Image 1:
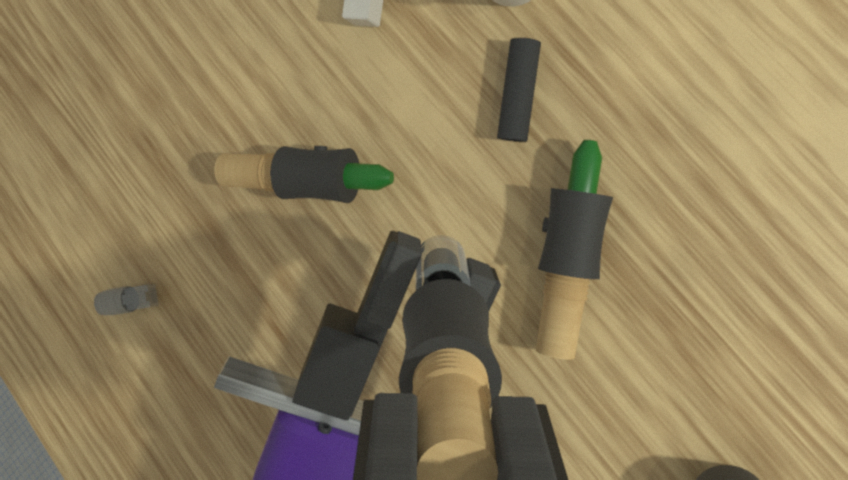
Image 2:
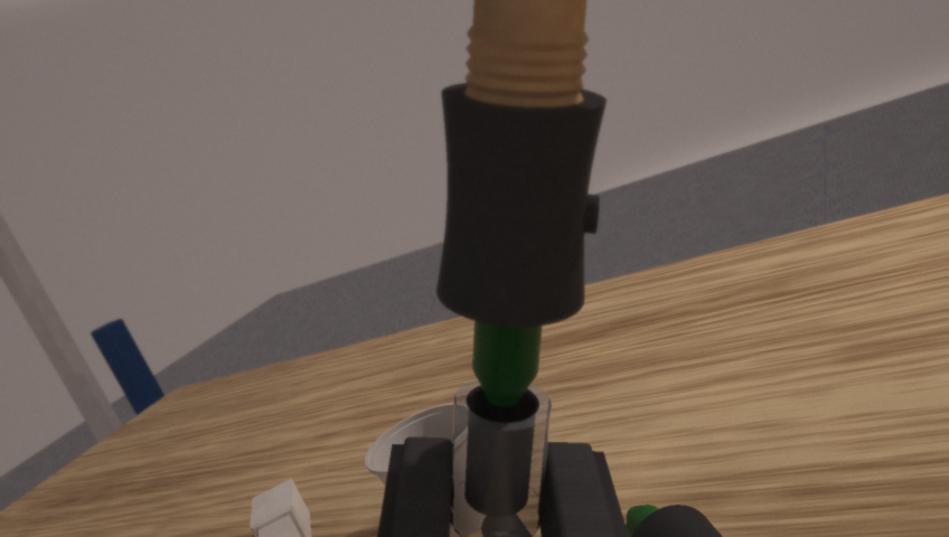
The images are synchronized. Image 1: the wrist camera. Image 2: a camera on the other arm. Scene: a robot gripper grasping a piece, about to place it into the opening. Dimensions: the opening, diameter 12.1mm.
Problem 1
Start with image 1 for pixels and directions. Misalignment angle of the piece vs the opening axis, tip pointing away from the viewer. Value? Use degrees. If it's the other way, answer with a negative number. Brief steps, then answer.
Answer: If it were straight, the piece would be seen about 24° from end-on
It's seen about 24° from end-on
Its rear end leans 24 - 24 = 0°
Answer: 0
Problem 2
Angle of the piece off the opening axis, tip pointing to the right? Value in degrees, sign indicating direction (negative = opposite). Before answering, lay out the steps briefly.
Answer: Tip at (443, 289)
50 mm back along its center line: (449, 372)
If it were straight, that would be at (449, 373)
The difference has a component of 0.1 px to the left
At about 4.07 px/mm, that's 0.1 / 4.07 = 0.0 mm
Its rear end leans asin(0.0 / 50) = 0° that way
Answer: 0
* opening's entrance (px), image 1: (443, 288)
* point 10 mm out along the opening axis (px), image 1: (444, 302)
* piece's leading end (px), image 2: (503, 398)
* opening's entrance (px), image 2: (502, 401)
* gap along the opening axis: 0.6 mm
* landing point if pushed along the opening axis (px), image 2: (502, 401)
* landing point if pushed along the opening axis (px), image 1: (443, 288)
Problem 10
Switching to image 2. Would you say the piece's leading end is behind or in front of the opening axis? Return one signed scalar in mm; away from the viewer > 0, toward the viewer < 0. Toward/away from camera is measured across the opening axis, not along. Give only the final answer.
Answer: 0.1
